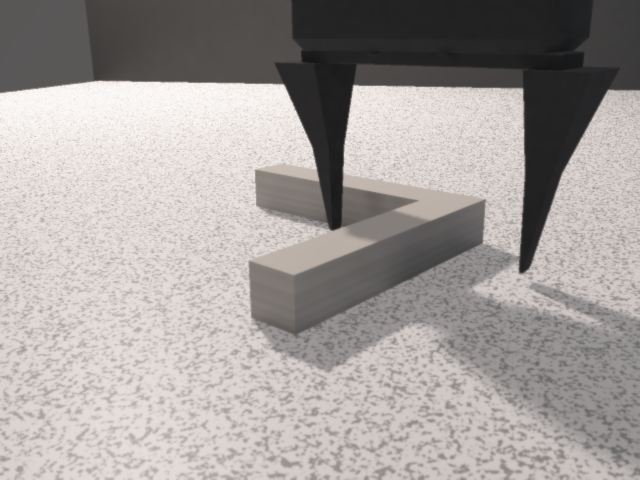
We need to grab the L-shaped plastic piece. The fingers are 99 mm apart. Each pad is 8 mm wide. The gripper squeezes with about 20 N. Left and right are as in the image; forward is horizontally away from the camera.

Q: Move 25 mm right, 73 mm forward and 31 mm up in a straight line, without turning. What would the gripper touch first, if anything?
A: The L-shaped plastic piece
